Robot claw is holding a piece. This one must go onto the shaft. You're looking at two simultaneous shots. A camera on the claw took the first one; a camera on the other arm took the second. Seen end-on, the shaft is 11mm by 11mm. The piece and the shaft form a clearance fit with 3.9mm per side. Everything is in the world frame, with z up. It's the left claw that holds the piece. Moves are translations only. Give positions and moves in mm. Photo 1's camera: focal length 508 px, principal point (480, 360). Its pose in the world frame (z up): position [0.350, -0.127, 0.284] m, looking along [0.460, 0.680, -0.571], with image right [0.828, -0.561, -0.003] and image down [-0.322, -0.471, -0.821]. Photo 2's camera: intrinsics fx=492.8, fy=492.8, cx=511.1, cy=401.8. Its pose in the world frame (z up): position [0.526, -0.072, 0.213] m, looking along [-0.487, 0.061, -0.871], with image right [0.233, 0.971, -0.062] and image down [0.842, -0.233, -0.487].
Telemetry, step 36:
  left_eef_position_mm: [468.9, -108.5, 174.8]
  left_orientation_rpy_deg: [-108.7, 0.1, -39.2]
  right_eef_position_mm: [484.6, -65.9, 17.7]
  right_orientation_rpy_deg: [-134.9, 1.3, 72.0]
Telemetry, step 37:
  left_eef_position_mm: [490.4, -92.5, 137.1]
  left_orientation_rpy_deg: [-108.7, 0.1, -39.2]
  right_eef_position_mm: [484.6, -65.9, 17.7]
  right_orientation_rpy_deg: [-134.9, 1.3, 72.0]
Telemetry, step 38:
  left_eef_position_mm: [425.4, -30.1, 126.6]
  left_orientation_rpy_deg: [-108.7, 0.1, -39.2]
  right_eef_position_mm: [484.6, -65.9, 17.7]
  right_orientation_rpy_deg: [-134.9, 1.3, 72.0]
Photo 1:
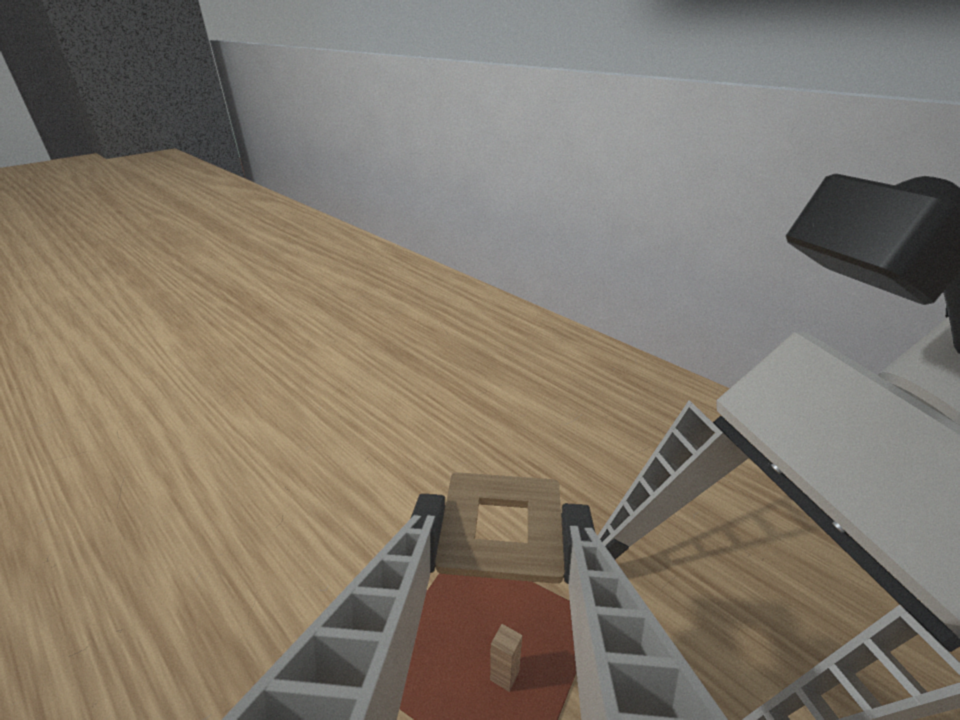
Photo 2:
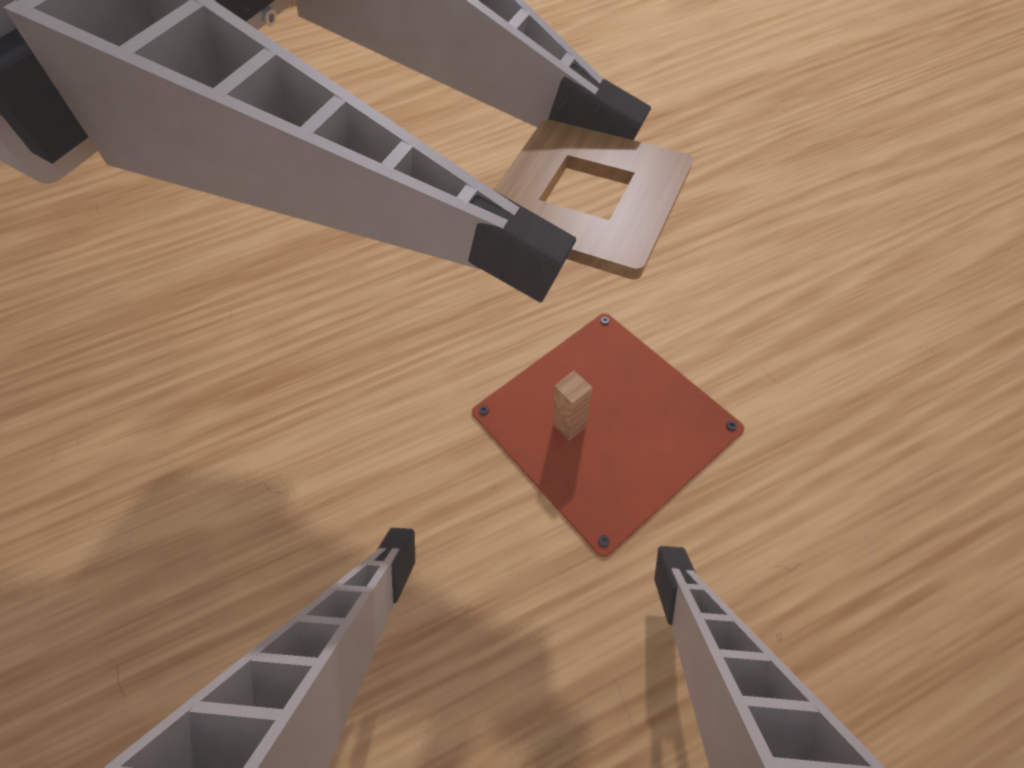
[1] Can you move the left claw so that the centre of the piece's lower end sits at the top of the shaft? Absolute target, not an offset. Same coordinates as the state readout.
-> [430.0, -30.8, 39.4]
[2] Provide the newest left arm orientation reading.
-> [-108.7, 0.1, -39.2]
